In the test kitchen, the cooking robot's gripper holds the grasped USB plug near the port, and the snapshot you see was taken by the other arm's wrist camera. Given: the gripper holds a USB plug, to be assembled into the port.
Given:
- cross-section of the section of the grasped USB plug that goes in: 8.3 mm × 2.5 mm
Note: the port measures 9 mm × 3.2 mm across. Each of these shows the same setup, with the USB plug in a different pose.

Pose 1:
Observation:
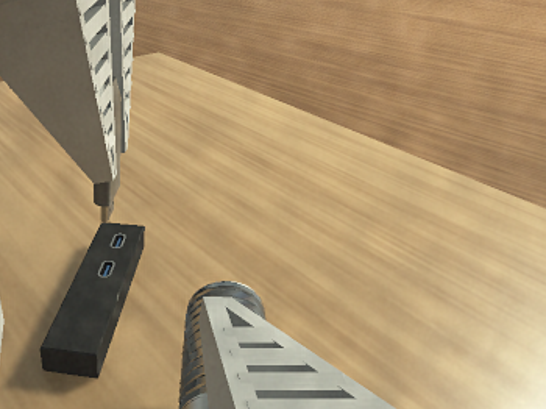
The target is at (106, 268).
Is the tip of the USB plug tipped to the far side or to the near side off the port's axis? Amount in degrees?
Far side, 6.4°
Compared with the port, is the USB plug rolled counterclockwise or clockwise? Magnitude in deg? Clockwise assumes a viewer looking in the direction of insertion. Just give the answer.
Clockwise, 2.9°

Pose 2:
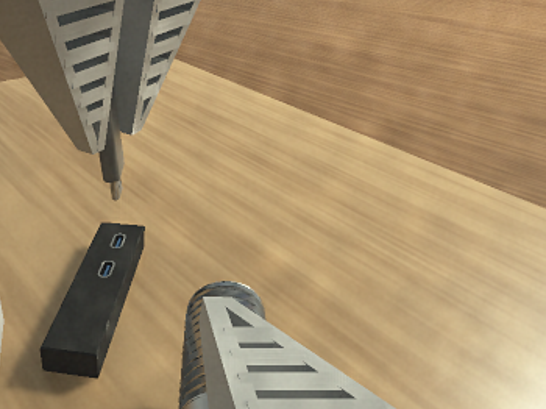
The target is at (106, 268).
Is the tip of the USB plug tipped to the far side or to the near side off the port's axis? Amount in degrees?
Far side, 0.8°
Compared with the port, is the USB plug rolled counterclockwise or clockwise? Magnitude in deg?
Counterclockwise, 5.2°

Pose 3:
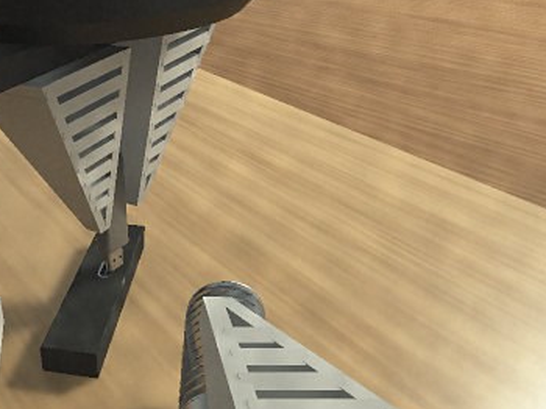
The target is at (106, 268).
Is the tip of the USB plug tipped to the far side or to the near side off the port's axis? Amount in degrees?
Near side, 11.7°
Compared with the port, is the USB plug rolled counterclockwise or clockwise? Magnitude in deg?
Clockwise, 18.8°

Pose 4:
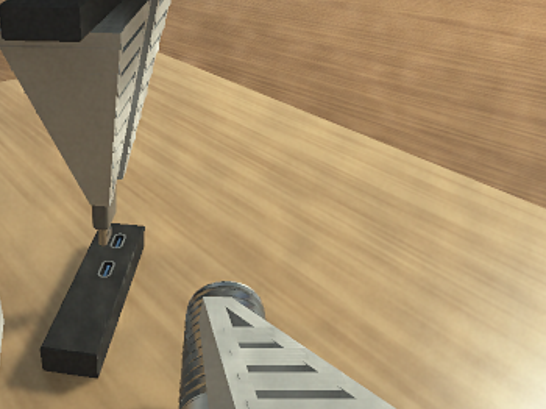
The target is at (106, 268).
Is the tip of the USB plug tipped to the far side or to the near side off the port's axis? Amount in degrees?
0.0°
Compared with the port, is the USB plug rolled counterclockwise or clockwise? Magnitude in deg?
0.0°

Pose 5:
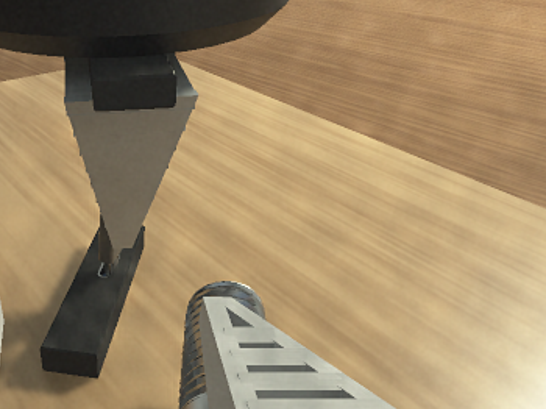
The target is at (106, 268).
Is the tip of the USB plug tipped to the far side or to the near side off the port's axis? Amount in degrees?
Far side, 10.6°
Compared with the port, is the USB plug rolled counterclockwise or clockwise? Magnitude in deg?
Clockwise, 10.9°

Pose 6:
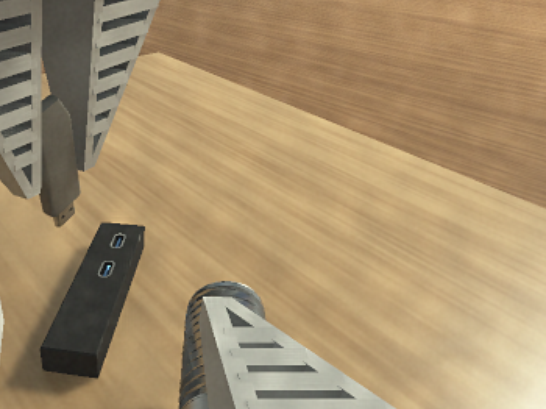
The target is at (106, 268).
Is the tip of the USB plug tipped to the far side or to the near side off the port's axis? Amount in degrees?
Far side, 18.8°
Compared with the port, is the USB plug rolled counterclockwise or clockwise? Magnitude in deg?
Clockwise, 26.4°

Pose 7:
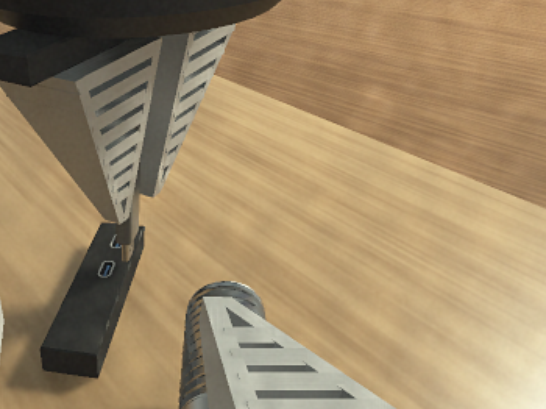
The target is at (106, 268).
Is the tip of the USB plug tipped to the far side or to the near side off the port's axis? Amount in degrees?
Near side, 5.3°
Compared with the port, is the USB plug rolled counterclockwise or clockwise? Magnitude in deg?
Clockwise, 1.4°

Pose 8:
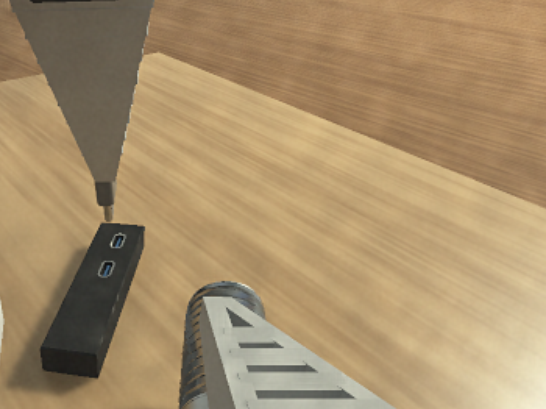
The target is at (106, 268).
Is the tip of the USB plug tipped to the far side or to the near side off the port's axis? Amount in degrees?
Far side, 4.9°
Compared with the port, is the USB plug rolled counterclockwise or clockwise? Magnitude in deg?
Counterclockwise, 8.7°
